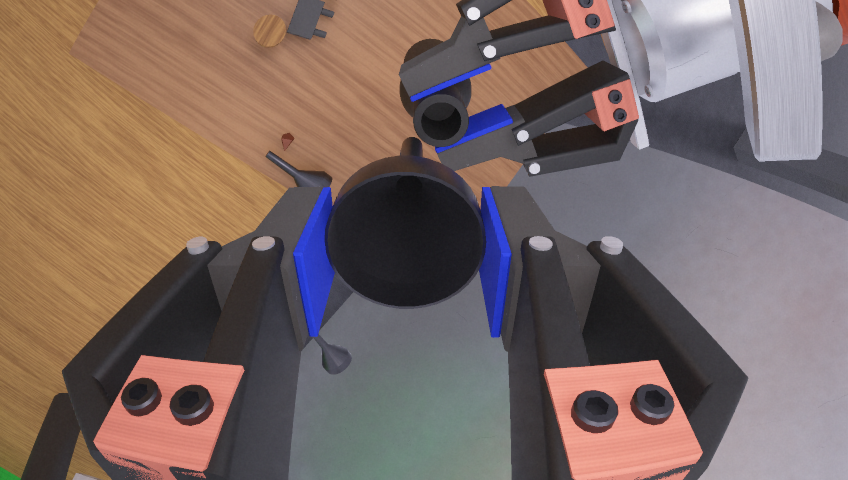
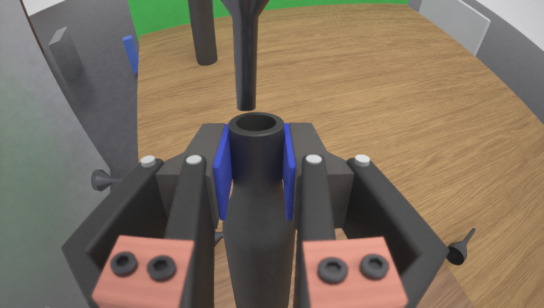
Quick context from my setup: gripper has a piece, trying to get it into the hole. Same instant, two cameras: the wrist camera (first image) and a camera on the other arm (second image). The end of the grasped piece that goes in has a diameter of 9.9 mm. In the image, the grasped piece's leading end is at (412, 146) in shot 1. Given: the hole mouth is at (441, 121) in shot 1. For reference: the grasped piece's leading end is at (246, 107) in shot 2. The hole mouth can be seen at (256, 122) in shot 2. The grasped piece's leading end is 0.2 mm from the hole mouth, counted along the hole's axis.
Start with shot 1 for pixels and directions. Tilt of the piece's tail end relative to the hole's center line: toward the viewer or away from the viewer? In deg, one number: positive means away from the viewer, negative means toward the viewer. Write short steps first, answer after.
Leading end at (412, 146)
50 mm back along its center line: (407, 207)
If it were straight, that would be at (410, 208)
The difference has a component of 1.4 px toward the viewer
At about 3.16 px/mm, that's 1.4 / 3.16 = 0.4 mm
Its tail end leans asin(0.4 / 50) = 0° that way
Final answer: 0

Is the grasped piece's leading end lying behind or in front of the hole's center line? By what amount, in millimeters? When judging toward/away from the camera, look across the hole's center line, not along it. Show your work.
Shot 1: leading end at (412, 146), hole at (441, 121)
Shot 2: leading end at (246, 107), hole at (256, 122)
Let g be the gap along the axis, d the offset away from shot 1's camera, and s the offset to the right in shot 1
s ≈ -11.5 mm
In shot 1 it looks 7.5 mm out along the axis: 0.3 g + 0.95 d + 0.11 s = 7.5
In shot 2 it looks 6.1 mm out along the axis: 0.91 g + 0.16 d - 0.38 s = 6.1
Solving: g = 0.3 mm, d = 9.1 mm
Final answer: behind, 9.1 mm

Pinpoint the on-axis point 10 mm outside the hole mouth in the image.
(442, 129)

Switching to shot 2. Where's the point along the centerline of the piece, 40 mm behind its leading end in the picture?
(245, 10)

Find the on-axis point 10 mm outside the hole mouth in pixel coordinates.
(255, 96)

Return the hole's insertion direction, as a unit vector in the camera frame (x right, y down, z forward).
[-0.01, 0.86, 0.51]

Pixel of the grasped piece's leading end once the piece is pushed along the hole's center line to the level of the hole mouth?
(246, 108)

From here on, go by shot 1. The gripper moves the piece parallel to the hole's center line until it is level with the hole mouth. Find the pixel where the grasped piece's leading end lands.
(412, 146)

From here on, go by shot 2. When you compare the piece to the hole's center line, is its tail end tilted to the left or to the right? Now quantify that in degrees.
right, 1°
